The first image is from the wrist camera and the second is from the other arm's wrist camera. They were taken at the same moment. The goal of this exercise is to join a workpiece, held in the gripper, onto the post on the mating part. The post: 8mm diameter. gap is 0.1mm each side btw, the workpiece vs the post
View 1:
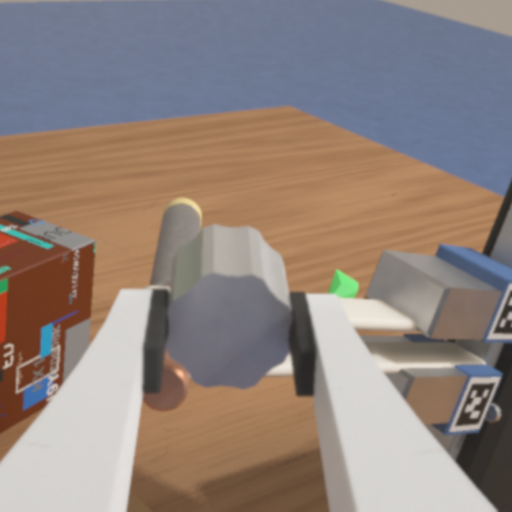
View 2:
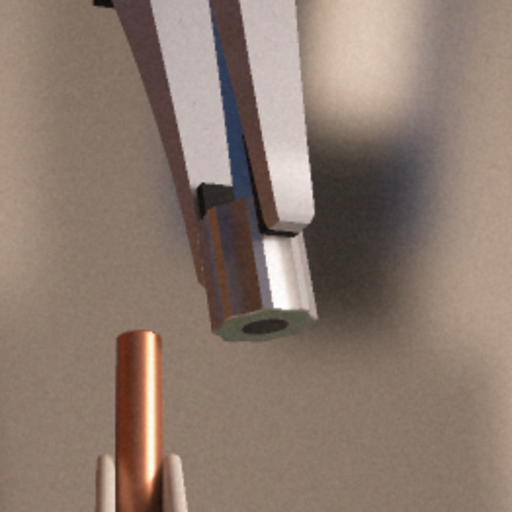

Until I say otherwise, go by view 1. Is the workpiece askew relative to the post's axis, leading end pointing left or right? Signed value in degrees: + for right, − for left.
0
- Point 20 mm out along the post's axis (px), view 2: (138, 233)
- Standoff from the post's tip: 1.1 mm
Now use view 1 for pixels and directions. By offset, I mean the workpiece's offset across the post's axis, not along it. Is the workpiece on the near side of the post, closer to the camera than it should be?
Yes
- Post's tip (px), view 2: (139, 336)
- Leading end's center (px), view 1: (227, 276)
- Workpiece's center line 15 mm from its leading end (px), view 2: (252, 247)
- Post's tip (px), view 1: (163, 389)
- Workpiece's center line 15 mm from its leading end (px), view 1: (228, 315)
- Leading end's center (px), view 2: (264, 327)
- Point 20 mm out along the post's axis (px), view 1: (157, 442)
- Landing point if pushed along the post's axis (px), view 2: (265, 333)
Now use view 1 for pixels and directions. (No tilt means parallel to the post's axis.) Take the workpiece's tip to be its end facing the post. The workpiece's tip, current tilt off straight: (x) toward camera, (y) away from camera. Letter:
x
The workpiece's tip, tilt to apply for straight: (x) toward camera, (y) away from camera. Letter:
y
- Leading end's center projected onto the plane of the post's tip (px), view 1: (227, 274)
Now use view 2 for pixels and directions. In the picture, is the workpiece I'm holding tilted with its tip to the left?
No
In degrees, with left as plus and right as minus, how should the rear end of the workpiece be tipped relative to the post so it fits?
-6°
